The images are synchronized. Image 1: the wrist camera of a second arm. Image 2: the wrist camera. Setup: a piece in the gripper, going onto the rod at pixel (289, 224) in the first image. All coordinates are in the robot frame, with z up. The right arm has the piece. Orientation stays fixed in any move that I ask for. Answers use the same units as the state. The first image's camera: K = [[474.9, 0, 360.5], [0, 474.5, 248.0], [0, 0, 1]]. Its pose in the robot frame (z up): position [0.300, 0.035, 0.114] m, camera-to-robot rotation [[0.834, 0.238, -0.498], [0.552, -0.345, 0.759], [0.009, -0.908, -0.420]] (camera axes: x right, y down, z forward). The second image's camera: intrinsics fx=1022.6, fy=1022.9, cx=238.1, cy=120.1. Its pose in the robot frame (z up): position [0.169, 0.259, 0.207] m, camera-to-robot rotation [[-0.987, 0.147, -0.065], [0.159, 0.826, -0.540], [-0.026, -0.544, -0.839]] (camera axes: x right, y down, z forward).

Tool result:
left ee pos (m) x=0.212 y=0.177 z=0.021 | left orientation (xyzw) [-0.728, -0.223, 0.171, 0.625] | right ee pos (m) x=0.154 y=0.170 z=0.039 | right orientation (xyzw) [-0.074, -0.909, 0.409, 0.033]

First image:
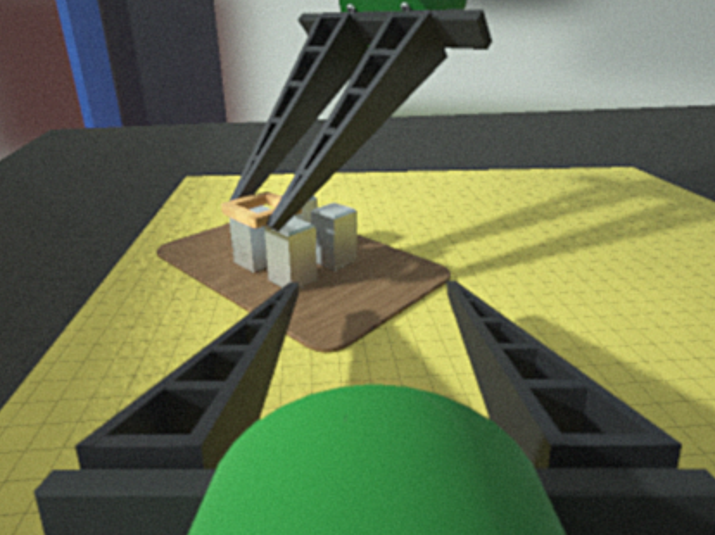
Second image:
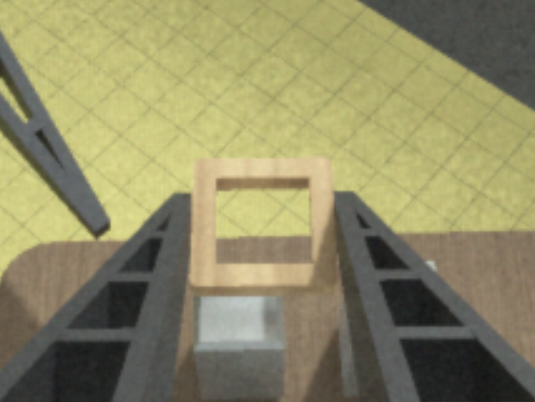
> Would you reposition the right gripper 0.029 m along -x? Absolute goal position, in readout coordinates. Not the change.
x=0.125 y=0.170 z=0.039

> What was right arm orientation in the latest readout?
[-0.074, -0.909, 0.409, 0.033]
